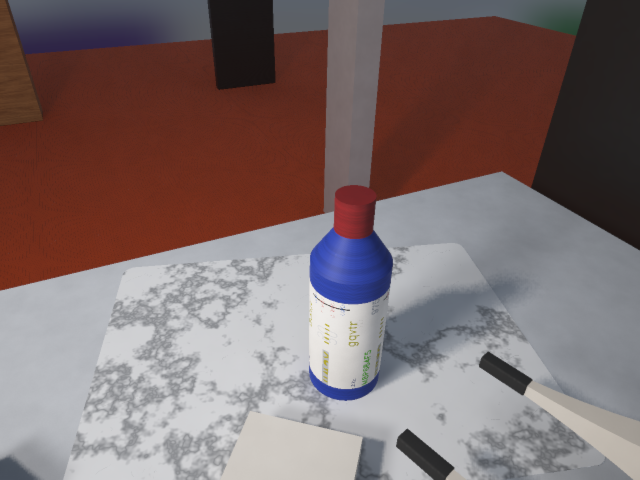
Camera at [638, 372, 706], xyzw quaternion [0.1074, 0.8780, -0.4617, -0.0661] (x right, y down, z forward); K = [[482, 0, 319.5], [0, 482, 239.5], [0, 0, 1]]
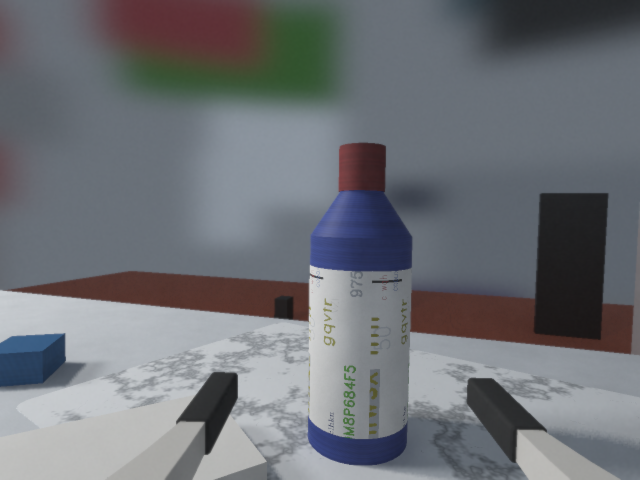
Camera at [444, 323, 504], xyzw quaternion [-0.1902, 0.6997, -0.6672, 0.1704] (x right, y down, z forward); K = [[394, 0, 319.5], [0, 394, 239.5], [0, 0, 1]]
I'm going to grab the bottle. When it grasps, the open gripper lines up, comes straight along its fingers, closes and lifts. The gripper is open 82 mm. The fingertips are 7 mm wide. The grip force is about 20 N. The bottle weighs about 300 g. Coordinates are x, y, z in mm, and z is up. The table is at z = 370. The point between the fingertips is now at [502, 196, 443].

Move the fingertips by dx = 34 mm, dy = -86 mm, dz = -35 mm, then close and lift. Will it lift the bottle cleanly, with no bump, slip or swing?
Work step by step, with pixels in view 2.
Open fingertips: [291, 380] and [428, 383]
Their height above the table: 38 mm
Way in: clear.
The fingers overlap it by 22 mm from their tips.
Width at the pads: 57 mm
Once gripped, the pads press on it about 20° from head-on.
Weight: about 300 g
Center of mass: [359, 319]
The pads can hold that.
Answer: Yes.

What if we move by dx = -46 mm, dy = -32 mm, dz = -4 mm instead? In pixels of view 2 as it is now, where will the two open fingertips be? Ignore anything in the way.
[390, 394] and [612, 399]

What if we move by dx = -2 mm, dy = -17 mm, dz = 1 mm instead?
[271, 368] and [479, 373]
